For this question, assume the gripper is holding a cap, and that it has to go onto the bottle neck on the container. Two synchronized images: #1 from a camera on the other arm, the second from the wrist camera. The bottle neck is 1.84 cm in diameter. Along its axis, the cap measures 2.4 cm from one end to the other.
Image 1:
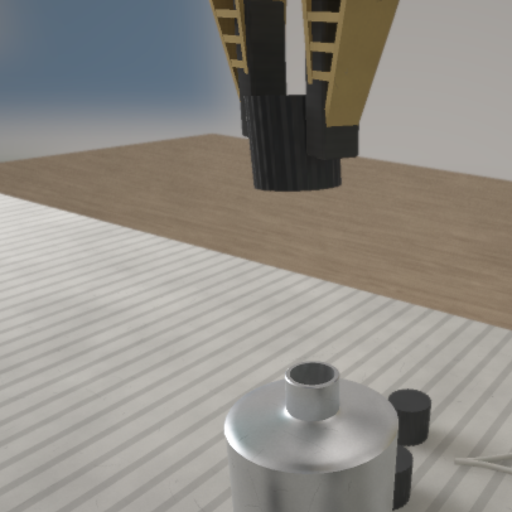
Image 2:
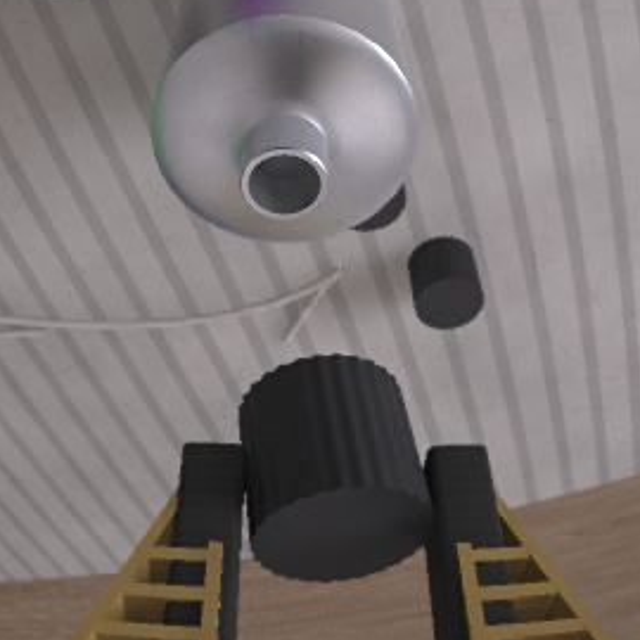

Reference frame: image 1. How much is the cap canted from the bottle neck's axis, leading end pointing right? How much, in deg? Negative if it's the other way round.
3
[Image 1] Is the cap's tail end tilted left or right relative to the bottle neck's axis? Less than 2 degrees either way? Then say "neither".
left
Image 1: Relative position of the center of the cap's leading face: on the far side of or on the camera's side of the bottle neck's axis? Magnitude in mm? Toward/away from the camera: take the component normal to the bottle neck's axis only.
4.9 mm to the far side
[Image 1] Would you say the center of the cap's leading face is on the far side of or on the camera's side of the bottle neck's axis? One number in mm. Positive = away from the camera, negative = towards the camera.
4.9
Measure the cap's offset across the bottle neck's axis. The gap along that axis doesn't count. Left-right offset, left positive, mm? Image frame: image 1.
3.3 mm
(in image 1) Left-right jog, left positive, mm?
-3.3 mm
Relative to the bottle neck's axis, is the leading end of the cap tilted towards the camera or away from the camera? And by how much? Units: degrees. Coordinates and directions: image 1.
6 degrees towards
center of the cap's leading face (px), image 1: (298, 185)
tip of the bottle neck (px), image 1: (312, 373)
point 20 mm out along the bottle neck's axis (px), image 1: (311, 318)
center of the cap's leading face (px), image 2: (320, 409)
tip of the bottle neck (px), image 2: (284, 185)
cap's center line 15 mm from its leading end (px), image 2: (334, 487)
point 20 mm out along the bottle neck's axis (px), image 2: (283, 246)
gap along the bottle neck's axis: 60.1 mm
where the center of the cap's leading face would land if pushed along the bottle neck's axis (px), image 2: (313, 185)
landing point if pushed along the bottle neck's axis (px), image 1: (302, 366)
